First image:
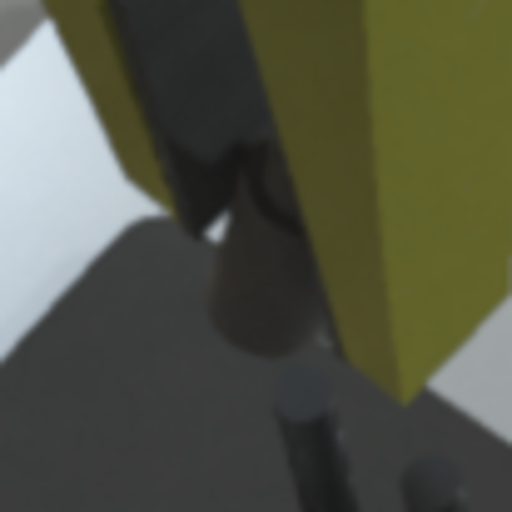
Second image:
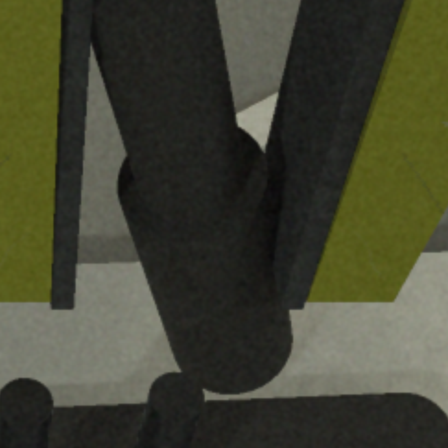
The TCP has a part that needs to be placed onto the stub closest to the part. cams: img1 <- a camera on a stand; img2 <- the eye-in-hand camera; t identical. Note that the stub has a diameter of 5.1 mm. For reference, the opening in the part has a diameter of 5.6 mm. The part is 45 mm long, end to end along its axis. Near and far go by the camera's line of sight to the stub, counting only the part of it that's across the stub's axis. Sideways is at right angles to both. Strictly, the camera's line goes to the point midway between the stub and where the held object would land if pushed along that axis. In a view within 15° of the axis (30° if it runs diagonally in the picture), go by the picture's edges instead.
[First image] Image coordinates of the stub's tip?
[302, 394]

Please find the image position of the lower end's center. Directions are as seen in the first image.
[265, 300]

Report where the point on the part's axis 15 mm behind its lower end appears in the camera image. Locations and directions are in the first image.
[292, 227]

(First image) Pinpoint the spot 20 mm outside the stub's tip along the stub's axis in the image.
[272, 268]

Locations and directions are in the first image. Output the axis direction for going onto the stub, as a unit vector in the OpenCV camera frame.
[0.03, 0.35, 0.94]

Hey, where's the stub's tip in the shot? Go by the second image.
[177, 396]

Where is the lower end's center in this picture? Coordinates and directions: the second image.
[231, 341]

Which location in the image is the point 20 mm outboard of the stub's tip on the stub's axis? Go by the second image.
[214, 272]

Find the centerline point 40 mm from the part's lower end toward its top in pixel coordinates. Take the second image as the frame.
[152, 24]

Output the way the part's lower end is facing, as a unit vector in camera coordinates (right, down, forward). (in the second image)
[0.26, 0.50, 0.83]

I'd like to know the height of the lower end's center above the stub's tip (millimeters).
11.0 mm

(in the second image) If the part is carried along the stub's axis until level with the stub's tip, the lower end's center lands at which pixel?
[209, 403]

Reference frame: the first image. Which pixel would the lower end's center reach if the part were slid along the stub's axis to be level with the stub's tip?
[282, 368]

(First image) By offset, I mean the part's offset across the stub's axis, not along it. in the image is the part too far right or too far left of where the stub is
too far left

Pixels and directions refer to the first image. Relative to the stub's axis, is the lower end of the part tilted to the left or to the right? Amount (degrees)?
left, 13.0°

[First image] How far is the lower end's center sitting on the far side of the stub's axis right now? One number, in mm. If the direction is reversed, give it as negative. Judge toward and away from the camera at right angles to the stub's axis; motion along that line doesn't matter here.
2.8

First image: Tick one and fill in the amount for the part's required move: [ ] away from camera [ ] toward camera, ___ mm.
Toward camera, 2.8 mm

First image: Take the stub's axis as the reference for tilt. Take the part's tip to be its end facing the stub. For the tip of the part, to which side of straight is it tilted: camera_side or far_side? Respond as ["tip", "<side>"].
["tip", "far_side"]

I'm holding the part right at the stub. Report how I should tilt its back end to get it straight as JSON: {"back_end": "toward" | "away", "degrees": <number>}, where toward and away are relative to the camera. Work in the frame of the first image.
{"back_end": "away", "degrees": 12.1}

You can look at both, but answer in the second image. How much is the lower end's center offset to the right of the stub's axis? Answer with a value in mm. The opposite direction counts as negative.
3.0

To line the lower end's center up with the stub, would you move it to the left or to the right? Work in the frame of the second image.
left
